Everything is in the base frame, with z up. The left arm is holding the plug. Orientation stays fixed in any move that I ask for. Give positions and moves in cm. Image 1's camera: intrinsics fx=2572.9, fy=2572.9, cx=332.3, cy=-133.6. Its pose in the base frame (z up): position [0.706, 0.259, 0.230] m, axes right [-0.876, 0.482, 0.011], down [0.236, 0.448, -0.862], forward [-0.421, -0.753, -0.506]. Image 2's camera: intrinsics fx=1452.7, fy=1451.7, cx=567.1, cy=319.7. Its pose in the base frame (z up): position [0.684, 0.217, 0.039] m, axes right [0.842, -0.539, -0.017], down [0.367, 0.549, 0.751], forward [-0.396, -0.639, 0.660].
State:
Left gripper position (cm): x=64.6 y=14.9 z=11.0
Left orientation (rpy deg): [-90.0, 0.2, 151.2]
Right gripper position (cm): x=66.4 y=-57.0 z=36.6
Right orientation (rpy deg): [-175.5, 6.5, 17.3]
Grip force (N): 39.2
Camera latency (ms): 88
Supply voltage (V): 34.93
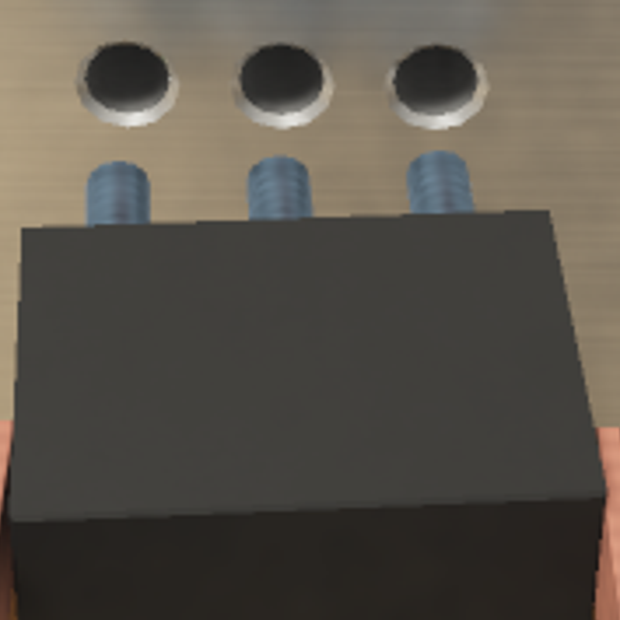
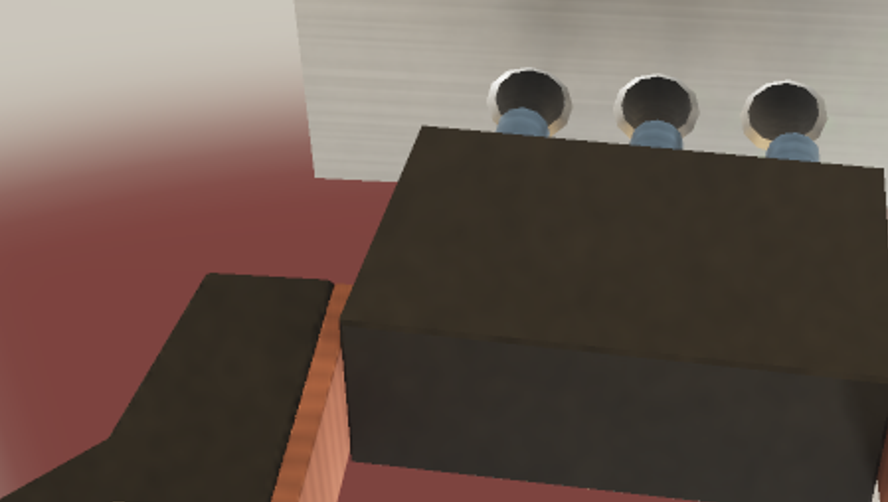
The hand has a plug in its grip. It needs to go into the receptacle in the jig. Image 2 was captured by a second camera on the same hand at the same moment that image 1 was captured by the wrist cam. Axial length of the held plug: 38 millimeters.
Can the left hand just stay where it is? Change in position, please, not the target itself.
x=0.0 y=0.0 z=0.0
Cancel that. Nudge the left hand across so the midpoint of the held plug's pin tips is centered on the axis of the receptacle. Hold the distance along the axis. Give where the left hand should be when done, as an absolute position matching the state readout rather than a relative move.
x=64.6 y=14.9 z=11.2
